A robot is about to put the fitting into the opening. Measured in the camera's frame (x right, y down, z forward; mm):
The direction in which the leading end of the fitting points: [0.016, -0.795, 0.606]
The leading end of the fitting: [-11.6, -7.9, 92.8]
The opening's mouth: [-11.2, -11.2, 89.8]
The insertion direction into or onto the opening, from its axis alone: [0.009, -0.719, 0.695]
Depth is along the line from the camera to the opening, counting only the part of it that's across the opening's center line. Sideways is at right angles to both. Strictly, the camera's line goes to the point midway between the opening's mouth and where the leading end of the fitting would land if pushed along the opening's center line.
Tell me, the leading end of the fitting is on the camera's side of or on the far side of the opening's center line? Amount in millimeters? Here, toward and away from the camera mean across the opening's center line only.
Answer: Far side, 4.4 mm

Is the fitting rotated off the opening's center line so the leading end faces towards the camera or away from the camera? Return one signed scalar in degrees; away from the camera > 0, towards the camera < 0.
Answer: -7

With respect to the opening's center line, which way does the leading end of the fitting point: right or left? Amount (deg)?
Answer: Left, 1 degree

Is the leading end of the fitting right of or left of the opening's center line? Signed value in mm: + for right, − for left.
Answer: 0.6
